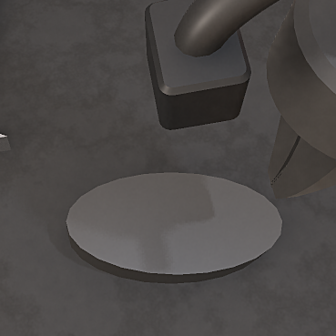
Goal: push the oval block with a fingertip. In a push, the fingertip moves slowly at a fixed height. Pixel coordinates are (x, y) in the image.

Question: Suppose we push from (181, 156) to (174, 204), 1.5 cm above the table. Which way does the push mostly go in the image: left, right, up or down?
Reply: down

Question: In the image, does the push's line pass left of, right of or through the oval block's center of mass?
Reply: Through it

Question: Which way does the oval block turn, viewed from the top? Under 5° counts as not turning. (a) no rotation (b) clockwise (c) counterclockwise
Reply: a
